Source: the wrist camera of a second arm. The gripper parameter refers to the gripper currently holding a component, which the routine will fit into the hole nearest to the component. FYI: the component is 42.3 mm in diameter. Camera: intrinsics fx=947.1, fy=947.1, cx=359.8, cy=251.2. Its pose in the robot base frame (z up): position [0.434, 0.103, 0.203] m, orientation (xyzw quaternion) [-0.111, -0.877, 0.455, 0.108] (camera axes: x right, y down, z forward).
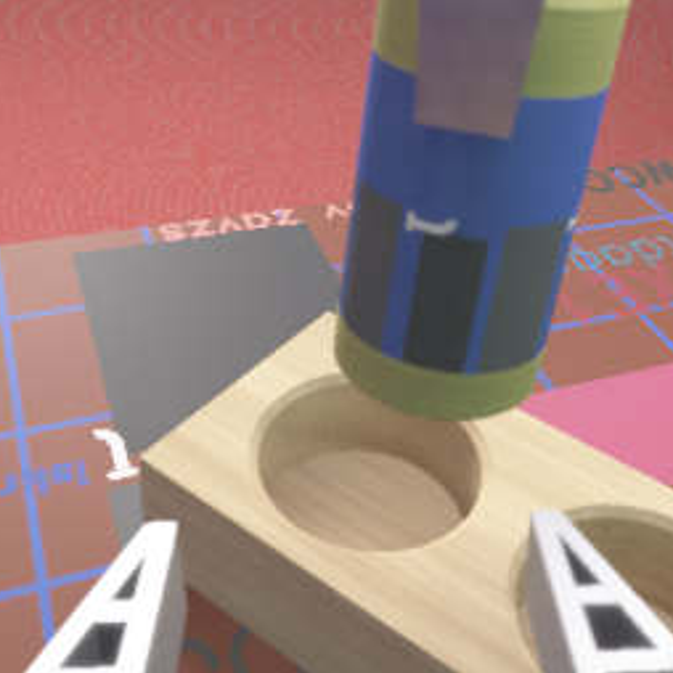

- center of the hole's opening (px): (371, 453)
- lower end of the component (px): (433, 365)
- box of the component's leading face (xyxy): [341, 318, 524, 421]
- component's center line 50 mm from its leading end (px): (475, 138)
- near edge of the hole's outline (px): (354, 544)
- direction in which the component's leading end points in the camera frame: [-0.12, 0.89, 0.44]
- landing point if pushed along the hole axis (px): (416, 462)
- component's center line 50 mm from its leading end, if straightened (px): (470, 153)
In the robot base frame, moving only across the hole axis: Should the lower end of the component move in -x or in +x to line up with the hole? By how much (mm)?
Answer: +x, 9.0 mm
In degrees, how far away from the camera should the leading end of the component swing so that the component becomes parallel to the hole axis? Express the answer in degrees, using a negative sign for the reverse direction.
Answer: +8.3
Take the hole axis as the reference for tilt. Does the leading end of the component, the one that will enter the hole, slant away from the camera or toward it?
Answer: toward
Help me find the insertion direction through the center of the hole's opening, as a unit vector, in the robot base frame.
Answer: [0.00, 0.00, -1.00]
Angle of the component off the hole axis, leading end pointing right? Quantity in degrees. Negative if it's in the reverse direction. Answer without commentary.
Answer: -0.9
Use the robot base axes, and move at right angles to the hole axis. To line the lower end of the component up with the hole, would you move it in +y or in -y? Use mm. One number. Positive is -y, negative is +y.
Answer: +4.9
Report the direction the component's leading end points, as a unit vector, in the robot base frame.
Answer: [0.08, 0.12, -0.99]
